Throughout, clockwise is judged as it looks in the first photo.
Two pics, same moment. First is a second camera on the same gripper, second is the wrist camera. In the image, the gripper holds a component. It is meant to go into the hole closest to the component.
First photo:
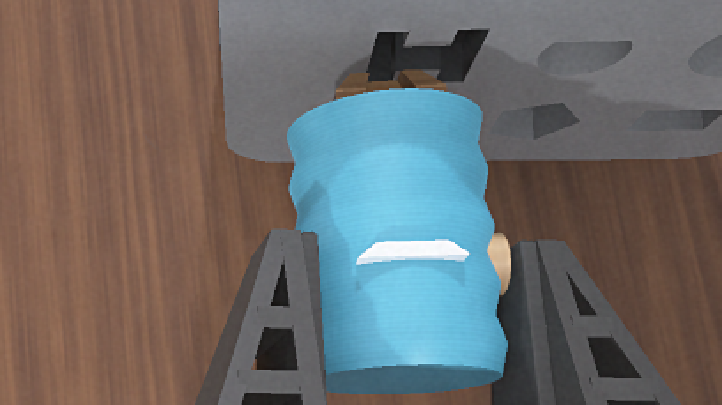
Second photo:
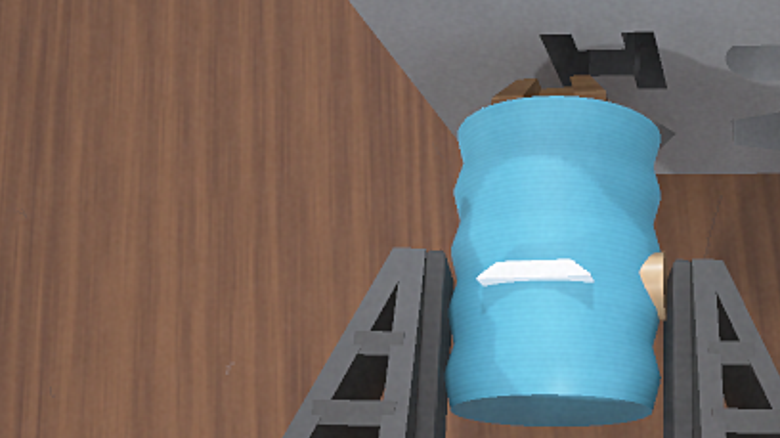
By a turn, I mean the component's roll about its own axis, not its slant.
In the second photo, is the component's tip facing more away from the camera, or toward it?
Away
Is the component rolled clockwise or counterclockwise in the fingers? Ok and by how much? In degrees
Counterclockwise, 12 degrees
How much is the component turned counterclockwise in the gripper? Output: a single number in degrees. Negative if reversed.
12
